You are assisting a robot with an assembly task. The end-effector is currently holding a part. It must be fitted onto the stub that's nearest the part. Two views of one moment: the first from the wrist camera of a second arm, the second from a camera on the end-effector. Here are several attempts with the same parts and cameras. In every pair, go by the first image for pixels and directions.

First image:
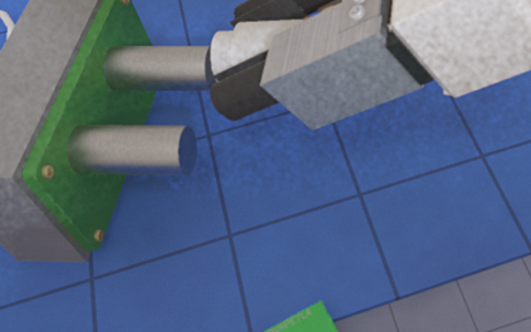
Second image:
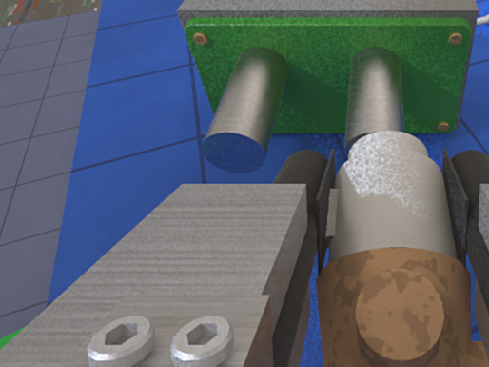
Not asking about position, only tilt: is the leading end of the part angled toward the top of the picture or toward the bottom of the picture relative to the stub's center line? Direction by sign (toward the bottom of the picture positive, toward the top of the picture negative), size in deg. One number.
2
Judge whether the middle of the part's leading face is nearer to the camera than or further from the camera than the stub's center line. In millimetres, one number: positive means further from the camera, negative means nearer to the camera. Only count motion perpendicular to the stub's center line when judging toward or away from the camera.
1.7
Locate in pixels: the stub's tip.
[212, 68]

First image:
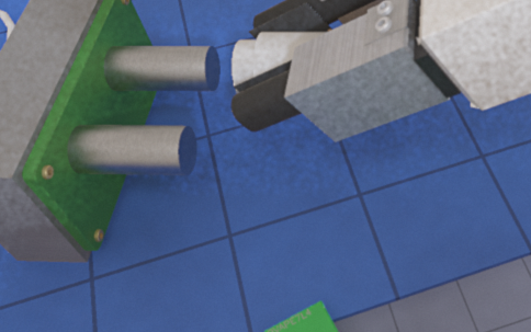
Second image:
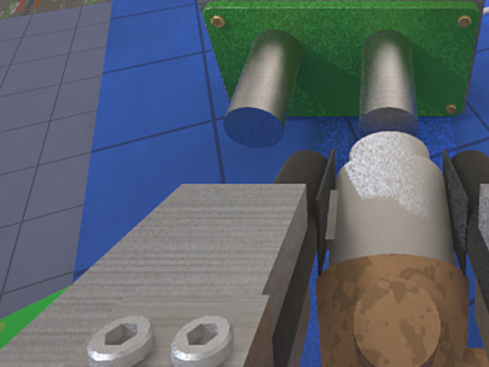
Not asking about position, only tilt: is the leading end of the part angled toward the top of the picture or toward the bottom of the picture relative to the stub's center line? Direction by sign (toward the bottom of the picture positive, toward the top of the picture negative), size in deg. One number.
0
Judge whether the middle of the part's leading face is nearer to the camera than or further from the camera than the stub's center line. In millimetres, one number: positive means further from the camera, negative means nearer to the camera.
0.0
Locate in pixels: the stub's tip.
[212, 68]

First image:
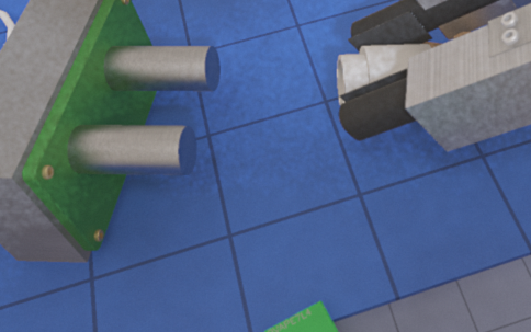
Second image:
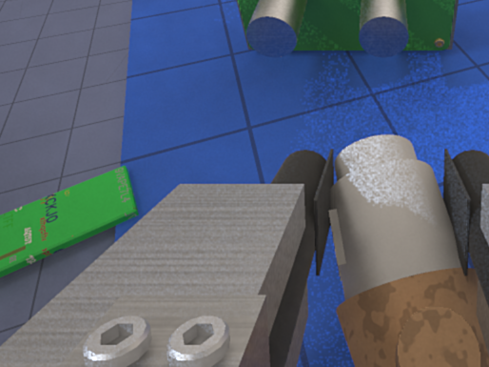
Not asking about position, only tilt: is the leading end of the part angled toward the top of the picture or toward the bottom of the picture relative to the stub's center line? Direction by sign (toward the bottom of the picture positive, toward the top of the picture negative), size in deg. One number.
3
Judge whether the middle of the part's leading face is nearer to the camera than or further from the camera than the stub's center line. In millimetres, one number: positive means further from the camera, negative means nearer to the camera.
1.6
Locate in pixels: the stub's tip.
[212, 68]

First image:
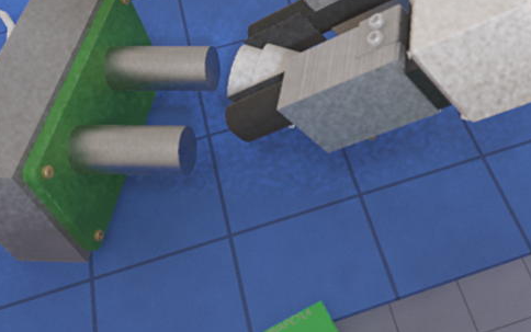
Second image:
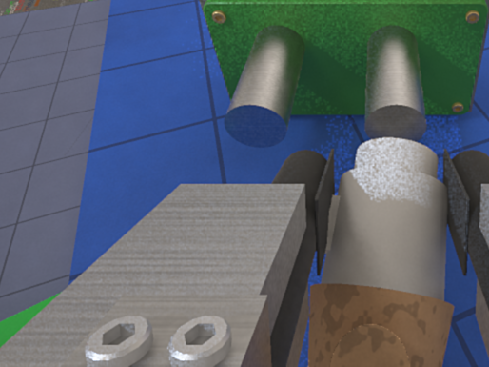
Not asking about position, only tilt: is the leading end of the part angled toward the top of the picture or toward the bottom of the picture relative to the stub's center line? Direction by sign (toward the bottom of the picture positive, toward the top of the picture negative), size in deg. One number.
-16
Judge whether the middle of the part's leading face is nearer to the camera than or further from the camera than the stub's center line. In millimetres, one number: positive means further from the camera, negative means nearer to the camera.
1.7
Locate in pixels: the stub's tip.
[212, 68]

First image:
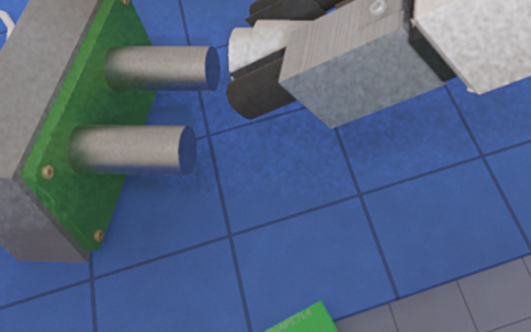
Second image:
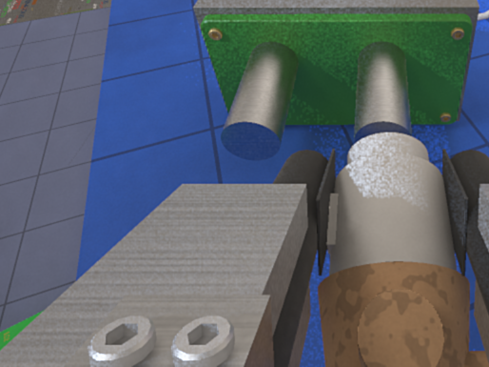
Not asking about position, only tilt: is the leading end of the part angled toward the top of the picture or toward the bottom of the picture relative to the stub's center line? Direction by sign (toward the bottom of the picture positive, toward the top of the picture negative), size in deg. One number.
-1
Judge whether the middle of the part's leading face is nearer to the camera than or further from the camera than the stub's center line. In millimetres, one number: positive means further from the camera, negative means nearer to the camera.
-3.3
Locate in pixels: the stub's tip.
[212, 68]
